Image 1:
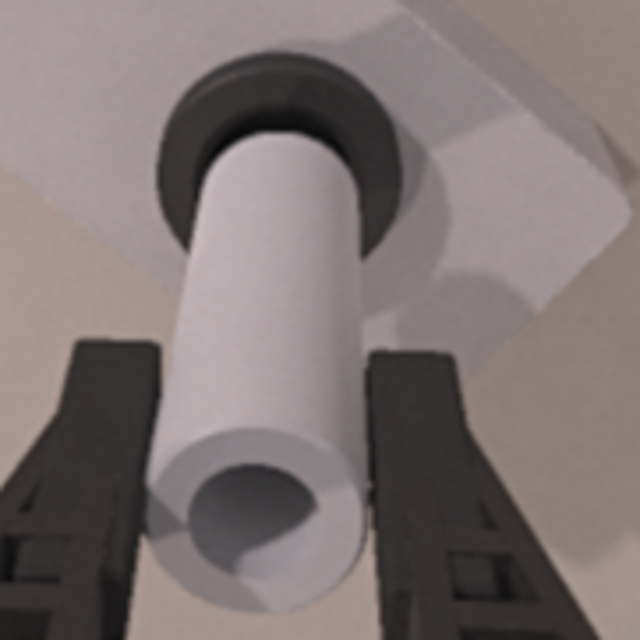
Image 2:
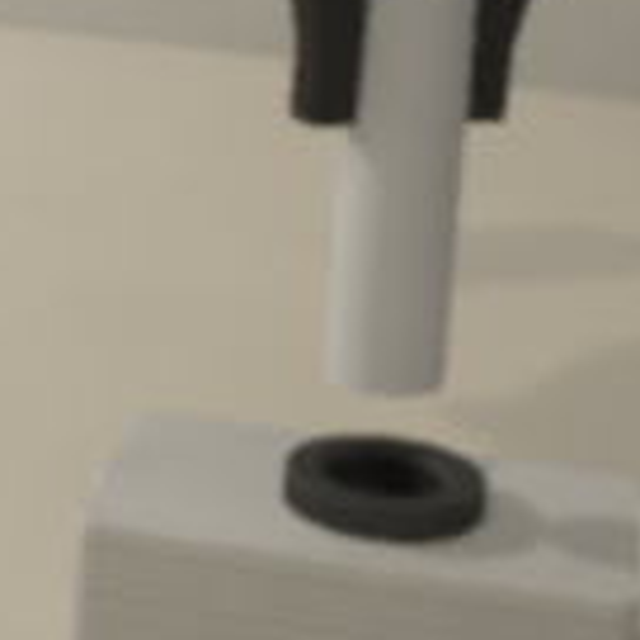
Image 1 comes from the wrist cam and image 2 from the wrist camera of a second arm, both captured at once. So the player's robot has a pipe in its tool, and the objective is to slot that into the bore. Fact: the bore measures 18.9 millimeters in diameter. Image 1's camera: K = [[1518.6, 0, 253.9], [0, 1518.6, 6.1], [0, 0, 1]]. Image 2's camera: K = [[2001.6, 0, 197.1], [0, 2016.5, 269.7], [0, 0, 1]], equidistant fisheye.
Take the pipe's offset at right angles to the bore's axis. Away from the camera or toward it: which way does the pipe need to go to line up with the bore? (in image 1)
away
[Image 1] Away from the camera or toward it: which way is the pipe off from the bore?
toward
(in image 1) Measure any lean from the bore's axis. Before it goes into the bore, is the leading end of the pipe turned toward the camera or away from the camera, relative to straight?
away
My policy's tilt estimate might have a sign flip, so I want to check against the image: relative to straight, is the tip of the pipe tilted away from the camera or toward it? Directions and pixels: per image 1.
The tip is tilted away from the camera.
